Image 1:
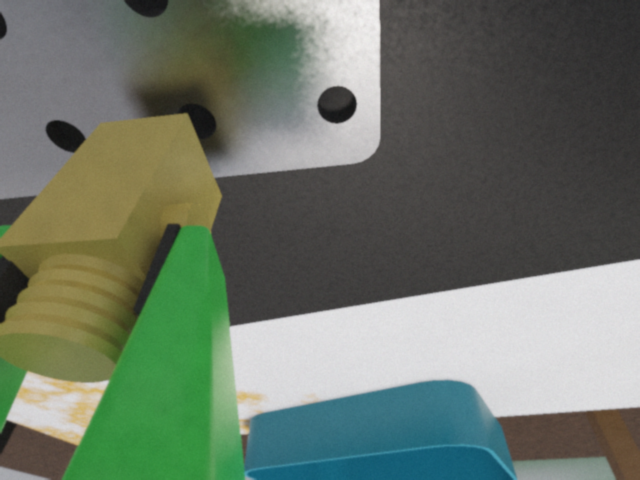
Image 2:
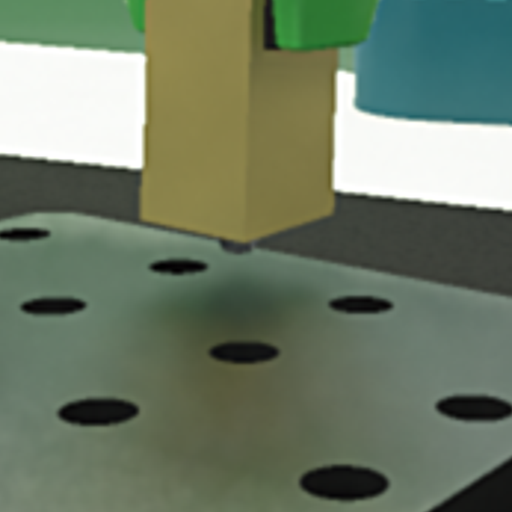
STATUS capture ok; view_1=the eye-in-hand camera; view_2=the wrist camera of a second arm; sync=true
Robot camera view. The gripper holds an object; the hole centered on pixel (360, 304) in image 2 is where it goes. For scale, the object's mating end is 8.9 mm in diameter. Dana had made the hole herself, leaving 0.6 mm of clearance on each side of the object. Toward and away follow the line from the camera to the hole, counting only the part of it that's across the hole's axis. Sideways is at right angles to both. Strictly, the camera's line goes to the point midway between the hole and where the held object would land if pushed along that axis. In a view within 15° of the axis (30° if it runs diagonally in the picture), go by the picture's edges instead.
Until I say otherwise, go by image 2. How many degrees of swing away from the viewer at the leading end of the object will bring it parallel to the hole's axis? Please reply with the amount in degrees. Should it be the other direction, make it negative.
-1

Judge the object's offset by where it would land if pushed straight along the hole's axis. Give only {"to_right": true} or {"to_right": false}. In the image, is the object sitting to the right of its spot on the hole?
{"to_right": false}

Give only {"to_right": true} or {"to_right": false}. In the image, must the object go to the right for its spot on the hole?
{"to_right": true}

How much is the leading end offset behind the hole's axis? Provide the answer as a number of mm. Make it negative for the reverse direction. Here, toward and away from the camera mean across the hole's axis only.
21.5

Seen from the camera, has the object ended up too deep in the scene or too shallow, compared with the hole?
Too deep
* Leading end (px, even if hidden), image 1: (172, 150)
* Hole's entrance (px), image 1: (66, 137)
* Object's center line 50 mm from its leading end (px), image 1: (87, 307)
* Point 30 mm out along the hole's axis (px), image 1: (0, 211)
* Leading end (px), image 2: (237, 250)
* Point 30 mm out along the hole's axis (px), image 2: (364, 114)
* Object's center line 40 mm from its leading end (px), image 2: (244, 16)
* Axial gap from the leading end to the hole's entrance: 3.0 mm
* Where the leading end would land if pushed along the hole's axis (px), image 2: (237, 267)
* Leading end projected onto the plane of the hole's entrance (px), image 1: (176, 143)

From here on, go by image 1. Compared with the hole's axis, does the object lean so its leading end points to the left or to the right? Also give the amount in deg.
Right, 1°
